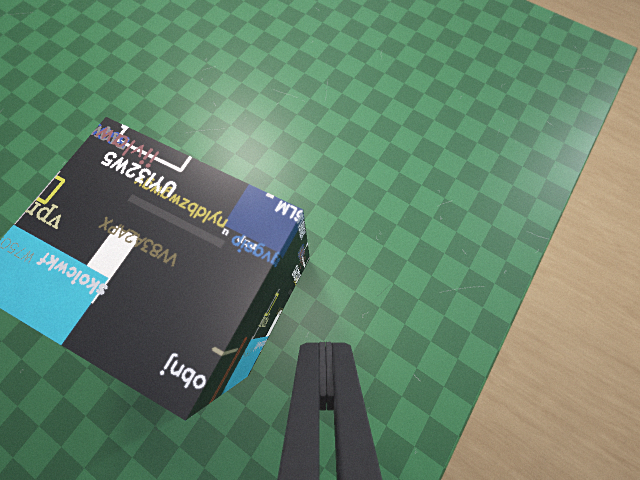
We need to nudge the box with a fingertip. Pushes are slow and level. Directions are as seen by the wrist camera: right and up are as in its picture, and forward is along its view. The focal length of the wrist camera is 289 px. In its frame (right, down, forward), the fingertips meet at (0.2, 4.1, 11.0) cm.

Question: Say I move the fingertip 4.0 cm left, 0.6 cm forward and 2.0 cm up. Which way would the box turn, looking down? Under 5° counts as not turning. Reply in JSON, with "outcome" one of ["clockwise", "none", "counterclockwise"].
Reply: {"outcome": "none"}
